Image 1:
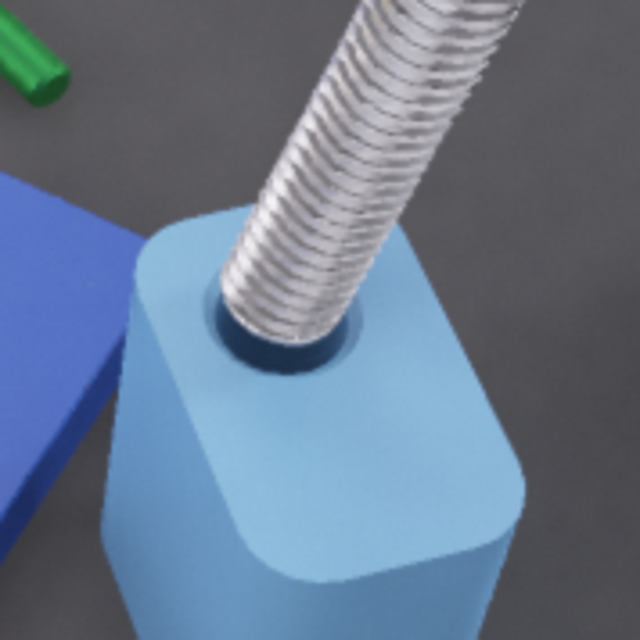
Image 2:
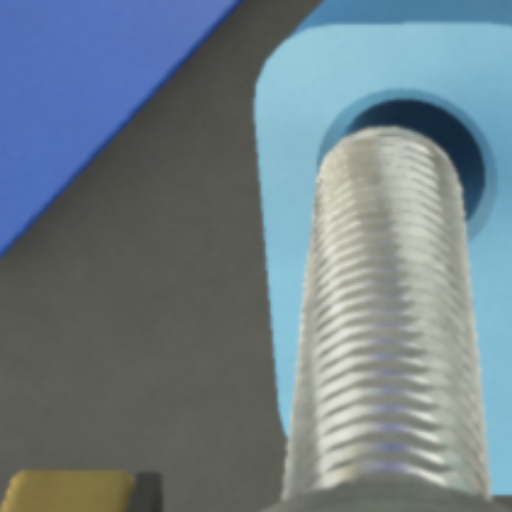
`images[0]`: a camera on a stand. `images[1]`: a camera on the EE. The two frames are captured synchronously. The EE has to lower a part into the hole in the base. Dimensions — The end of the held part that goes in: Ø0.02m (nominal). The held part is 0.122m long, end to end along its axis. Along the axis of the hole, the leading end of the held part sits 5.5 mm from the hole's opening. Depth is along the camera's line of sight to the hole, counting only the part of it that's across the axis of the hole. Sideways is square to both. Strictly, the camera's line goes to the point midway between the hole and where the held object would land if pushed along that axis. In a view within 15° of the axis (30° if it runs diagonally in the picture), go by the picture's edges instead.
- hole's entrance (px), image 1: (282, 312)
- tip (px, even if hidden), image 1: (278, 296)
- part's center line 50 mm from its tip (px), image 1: (388, 96)
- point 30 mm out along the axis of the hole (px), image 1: (306, 198)
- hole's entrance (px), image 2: (406, 177)
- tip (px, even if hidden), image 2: (387, 192)
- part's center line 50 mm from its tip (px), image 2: (387, 361)
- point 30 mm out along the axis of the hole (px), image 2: (359, 257)
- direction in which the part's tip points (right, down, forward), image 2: [0.00, -0.36, 0.93]
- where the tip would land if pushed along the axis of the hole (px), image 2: (395, 179)
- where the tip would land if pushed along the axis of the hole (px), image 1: (274, 316)
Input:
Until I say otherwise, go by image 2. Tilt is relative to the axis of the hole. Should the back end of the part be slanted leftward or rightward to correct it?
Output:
It should be slanted leftward.
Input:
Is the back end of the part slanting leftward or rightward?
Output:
It slants rightward.
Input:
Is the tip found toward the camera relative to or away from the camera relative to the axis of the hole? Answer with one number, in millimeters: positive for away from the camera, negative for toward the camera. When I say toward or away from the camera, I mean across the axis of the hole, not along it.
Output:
+1.1
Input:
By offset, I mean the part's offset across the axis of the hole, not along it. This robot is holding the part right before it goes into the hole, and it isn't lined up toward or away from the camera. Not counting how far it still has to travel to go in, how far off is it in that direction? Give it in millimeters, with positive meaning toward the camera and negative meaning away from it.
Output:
-1.1 mm
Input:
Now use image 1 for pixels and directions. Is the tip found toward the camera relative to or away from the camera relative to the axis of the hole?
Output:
toward
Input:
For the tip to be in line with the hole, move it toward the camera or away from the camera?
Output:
away
